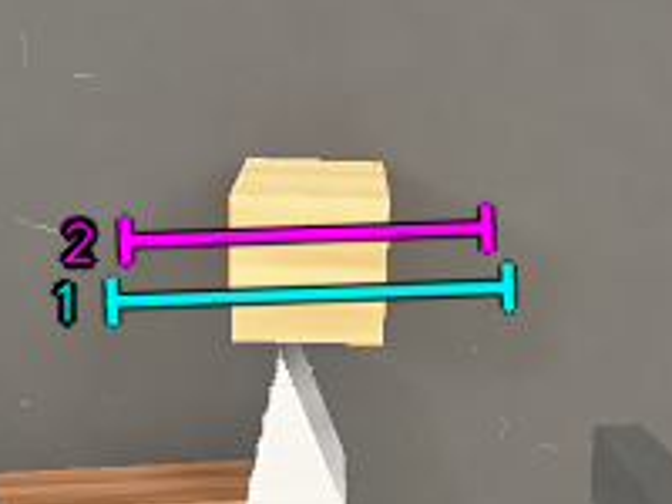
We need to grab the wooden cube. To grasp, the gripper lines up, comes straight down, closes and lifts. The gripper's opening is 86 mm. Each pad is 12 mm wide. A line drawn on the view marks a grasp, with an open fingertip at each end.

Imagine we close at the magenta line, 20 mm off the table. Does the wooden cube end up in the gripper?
Yes.
